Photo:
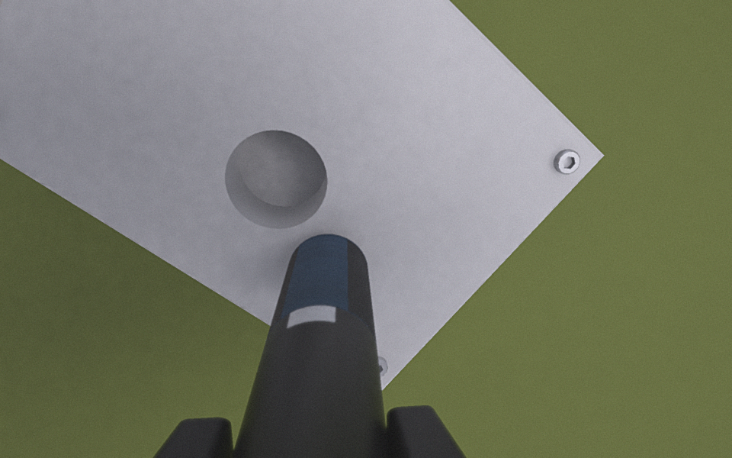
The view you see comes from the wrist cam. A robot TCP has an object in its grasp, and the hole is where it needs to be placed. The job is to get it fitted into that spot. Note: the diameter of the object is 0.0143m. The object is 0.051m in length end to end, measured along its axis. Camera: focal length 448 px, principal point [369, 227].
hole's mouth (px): [276, 181]
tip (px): [328, 270]
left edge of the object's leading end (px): [288, 265]
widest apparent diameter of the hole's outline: 103 px
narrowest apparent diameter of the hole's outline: 97 px
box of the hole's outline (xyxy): [225, 130, 327, 228]
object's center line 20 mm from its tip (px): [323, 331]
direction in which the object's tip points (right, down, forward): [-0.05, -0.33, 0.94]
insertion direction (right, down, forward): [-0.10, -0.33, 0.94]
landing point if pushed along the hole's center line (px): [328, 266]
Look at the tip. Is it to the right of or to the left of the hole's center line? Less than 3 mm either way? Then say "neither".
right
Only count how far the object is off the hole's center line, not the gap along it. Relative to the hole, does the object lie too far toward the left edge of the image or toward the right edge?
It lies too far toward the right edge.
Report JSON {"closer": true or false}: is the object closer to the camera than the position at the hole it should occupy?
{"closer": false}
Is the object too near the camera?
No
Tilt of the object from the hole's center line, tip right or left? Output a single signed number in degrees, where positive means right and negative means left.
3
